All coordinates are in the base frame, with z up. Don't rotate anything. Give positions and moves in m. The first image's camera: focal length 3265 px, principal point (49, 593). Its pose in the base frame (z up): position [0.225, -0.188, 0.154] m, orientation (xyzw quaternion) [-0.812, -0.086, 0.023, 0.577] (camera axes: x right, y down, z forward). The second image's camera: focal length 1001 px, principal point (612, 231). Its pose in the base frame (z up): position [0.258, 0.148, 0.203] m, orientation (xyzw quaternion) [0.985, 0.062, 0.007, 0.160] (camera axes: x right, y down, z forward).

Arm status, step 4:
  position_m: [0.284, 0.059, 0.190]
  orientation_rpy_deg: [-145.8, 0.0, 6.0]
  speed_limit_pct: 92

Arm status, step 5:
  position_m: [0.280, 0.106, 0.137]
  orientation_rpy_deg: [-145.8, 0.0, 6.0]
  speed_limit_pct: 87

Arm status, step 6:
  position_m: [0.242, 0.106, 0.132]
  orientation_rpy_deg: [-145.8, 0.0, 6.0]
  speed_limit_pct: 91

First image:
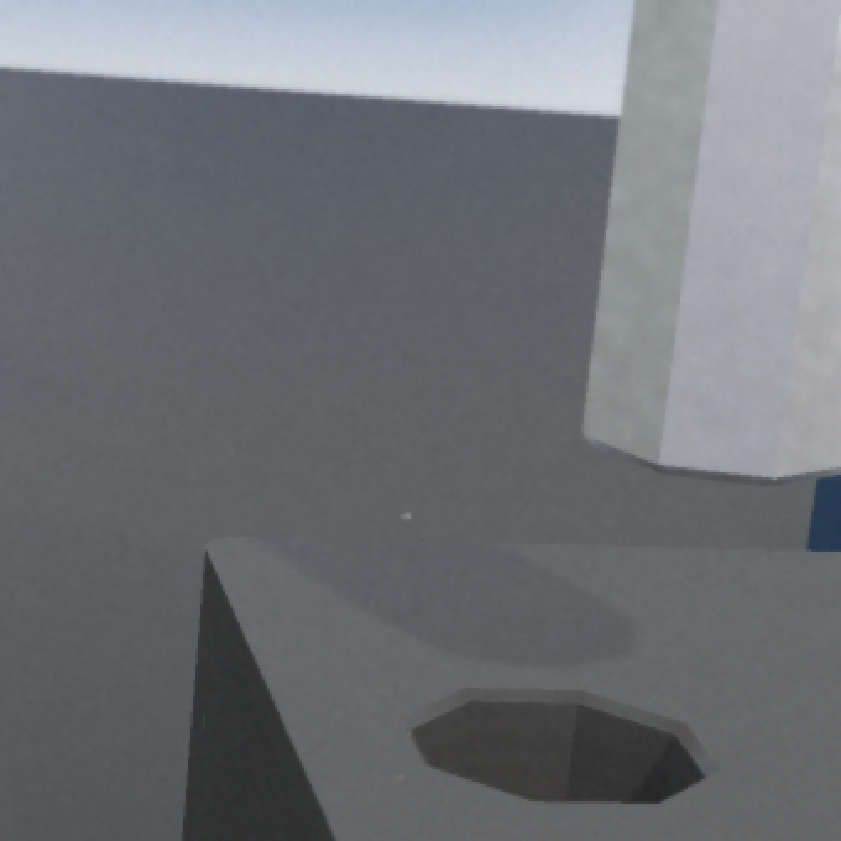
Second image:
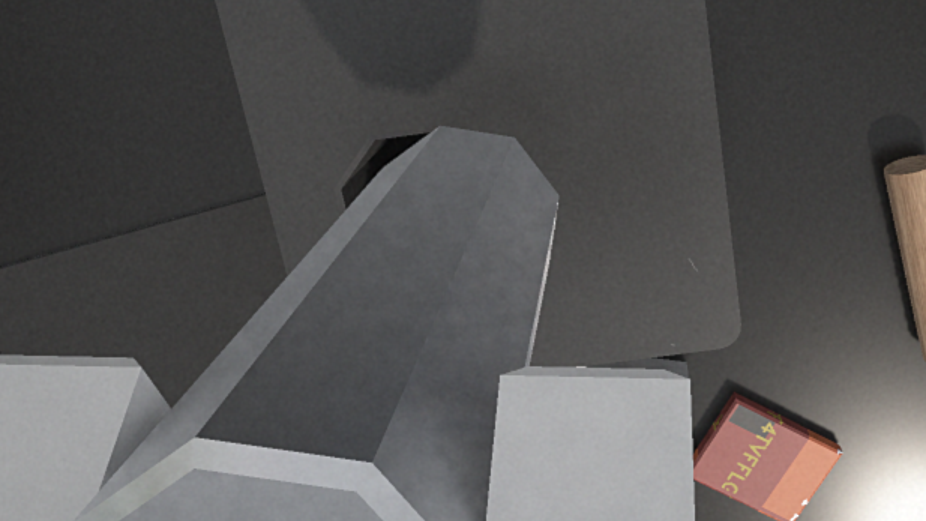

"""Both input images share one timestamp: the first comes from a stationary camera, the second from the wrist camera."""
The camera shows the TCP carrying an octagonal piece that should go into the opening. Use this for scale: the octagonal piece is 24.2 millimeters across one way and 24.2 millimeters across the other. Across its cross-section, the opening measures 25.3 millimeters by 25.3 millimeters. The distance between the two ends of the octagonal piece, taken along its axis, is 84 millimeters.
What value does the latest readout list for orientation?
[-145.8, 0.0, 6.0]
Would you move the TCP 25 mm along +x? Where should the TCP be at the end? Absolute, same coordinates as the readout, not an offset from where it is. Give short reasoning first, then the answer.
Now at [0.242, 0.106, 0.132]
Move by [0.025, 0.000, 0.000]
x: 0.242 + 0.025 = 0.267
y: 0.106 + 0.000 = 0.106
z: 0.132 + 0.000 = 0.132
=> [0.267, 0.106, 0.132]
